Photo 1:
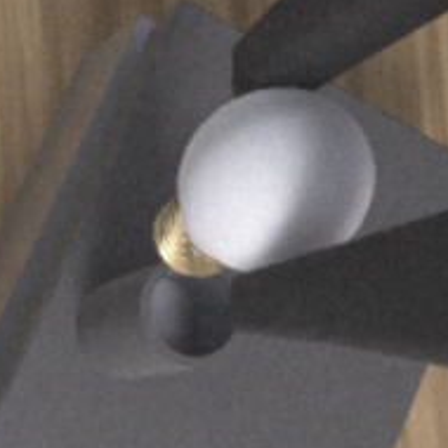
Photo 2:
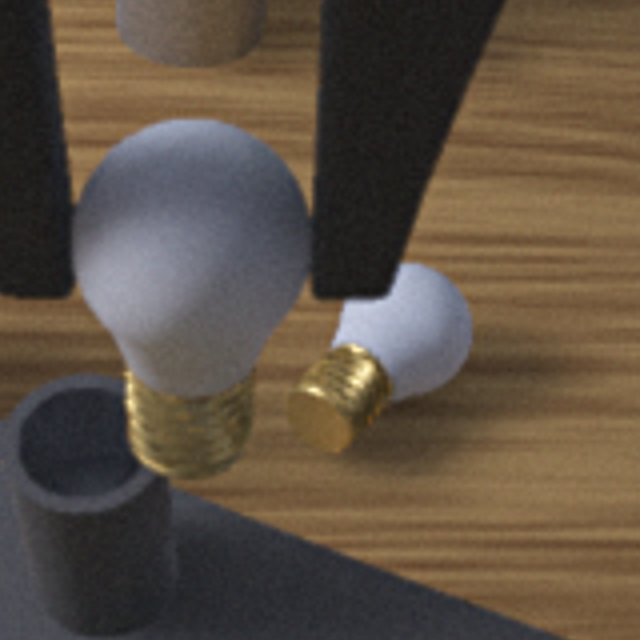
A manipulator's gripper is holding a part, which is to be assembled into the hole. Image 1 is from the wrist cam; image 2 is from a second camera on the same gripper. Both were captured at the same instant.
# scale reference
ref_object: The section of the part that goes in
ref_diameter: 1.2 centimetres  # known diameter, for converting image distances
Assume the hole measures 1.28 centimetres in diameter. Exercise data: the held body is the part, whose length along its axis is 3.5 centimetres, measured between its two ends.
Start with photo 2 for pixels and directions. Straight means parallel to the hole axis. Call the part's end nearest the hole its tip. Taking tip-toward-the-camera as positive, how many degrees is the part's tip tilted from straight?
6 degrees

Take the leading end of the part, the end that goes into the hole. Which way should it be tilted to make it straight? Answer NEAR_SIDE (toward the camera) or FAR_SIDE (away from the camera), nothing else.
FAR_SIDE

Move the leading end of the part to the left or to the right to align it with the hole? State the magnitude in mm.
left, 10 mm
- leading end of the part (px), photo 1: [195, 235]
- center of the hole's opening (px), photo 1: [194, 310]
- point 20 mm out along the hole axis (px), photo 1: [273, 290]
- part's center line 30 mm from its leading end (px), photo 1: [293, 169]
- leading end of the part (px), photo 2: [190, 434]
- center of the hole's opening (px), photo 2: [83, 441]
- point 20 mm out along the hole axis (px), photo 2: [63, 312]
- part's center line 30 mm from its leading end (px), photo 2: [192, 194]
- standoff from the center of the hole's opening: 1 mm
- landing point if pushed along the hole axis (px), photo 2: [190, 438]
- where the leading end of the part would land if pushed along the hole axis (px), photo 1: [192, 236]
